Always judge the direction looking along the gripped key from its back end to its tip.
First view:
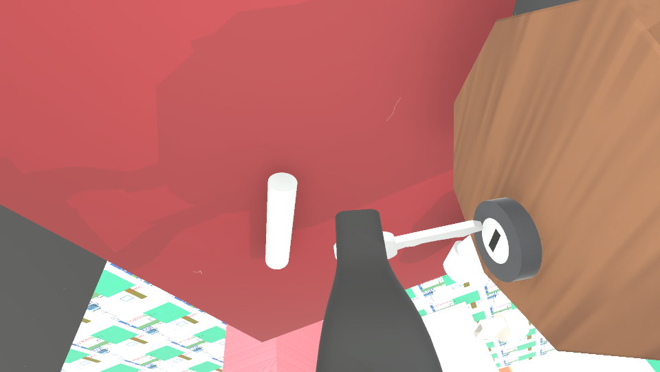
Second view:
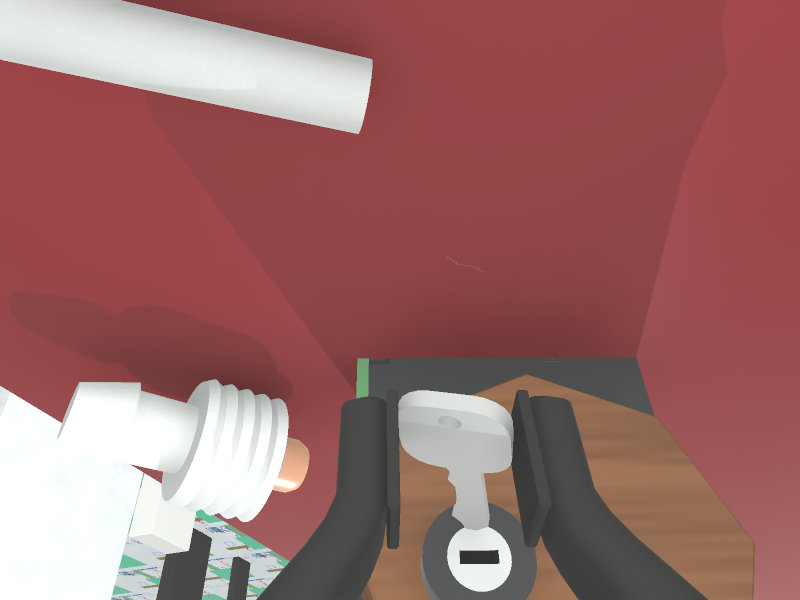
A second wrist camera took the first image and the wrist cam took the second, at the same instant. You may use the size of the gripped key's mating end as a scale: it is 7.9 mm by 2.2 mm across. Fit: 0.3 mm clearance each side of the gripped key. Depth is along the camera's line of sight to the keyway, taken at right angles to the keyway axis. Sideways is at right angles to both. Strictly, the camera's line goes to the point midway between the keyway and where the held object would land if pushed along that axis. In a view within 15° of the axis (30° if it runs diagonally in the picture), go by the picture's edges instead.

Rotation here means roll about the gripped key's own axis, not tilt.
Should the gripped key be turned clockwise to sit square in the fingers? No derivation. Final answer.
No

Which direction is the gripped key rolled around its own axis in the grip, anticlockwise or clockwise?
Clockwise
